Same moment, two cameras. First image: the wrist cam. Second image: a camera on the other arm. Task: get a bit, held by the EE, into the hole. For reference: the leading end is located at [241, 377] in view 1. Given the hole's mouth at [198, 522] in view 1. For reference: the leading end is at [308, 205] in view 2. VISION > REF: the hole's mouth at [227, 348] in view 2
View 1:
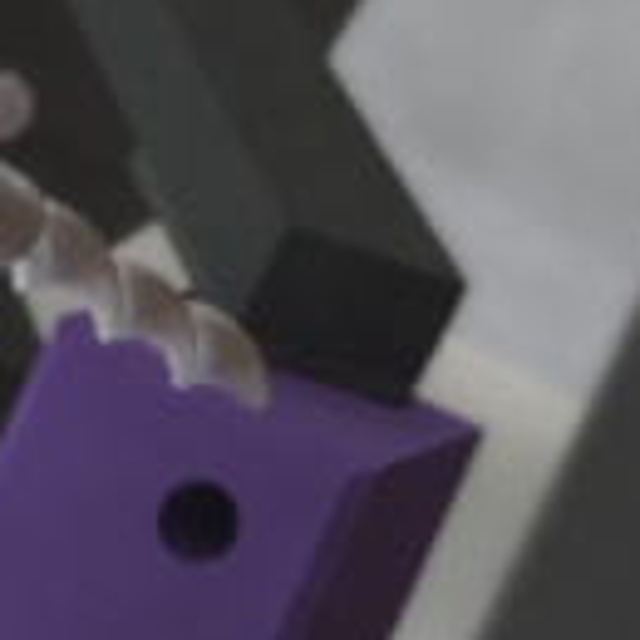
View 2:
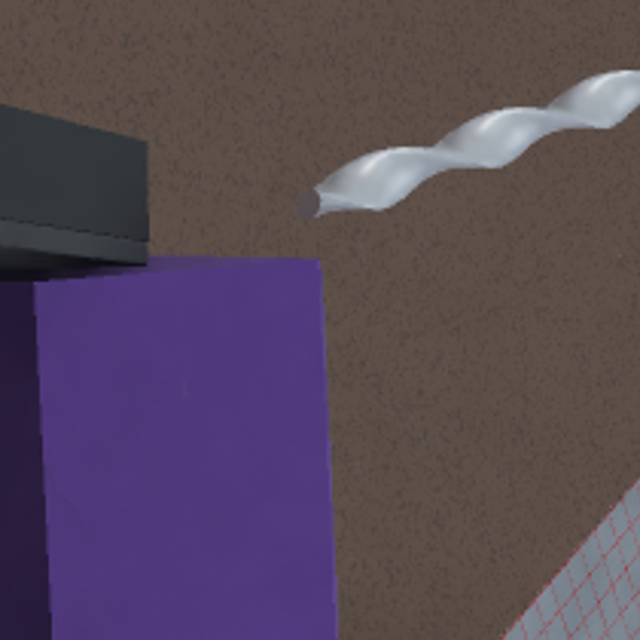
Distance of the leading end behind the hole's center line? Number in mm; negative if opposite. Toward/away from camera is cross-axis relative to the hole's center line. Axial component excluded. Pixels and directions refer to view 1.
-6
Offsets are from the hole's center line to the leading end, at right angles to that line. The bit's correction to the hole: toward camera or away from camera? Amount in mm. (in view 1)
Away from camera, 6 mm.
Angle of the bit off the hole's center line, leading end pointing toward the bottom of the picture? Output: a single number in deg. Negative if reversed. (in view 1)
16
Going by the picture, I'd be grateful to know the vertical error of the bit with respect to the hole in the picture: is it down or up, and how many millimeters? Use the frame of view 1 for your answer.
Up, 5 mm
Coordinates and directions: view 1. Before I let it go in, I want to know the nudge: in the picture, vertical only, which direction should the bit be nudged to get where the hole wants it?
Down
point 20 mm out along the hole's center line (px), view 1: [35, 578]
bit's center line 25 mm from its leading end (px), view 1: [27, 240]
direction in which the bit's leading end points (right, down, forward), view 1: [0.10, 0.33, 0.94]
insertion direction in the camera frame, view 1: [0.08, 0.04, 1.00]
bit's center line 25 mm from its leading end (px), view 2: [628, 92]
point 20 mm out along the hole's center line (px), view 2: [485, 320]
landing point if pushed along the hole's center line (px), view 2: [211, 211]
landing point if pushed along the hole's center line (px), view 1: [291, 364]
